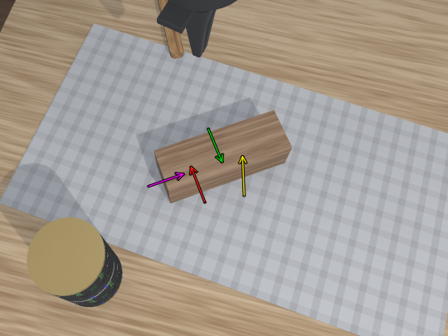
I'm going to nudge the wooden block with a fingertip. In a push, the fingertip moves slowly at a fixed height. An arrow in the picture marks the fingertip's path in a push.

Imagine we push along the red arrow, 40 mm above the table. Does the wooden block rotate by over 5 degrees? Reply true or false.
true
